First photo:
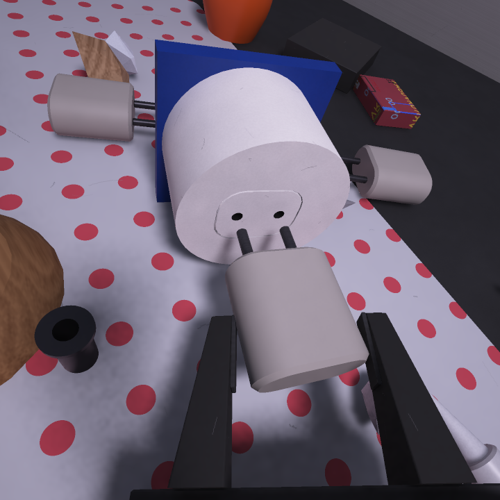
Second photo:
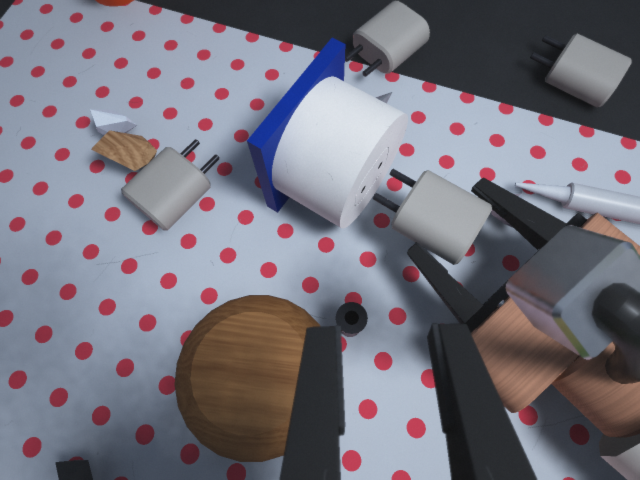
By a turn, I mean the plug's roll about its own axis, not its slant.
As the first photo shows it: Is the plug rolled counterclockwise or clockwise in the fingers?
clockwise
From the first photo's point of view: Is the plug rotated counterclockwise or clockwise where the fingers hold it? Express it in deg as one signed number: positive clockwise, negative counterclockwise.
+15
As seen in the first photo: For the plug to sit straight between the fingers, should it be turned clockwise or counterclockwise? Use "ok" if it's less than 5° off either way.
counterclockwise
